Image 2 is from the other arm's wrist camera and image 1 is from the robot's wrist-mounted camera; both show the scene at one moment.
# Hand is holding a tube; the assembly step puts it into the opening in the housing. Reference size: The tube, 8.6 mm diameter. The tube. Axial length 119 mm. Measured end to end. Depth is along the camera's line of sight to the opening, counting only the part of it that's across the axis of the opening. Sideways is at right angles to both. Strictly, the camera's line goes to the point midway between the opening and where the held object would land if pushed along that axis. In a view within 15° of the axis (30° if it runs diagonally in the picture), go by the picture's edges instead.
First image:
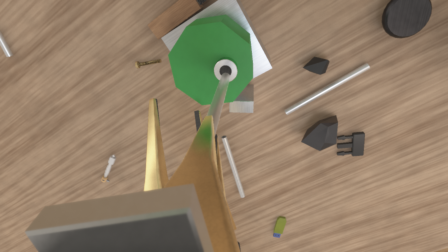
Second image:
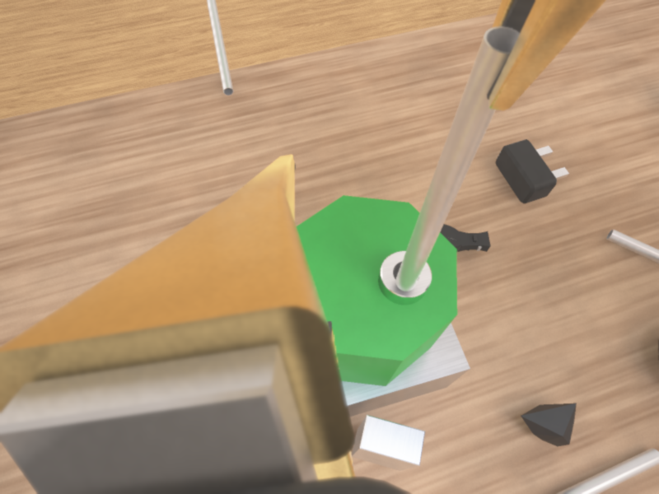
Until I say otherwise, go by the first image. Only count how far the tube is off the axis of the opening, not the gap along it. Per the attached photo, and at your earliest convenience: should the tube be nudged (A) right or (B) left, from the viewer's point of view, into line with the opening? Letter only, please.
B
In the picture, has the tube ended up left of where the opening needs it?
No
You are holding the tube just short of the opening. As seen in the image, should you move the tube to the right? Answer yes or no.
No
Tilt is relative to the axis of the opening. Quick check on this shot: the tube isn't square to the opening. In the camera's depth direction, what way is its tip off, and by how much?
Away from the camera, 1.6°
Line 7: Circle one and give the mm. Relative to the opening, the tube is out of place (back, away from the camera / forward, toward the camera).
Back, away from the camera, 4.8 mm
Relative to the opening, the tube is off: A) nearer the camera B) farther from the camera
B
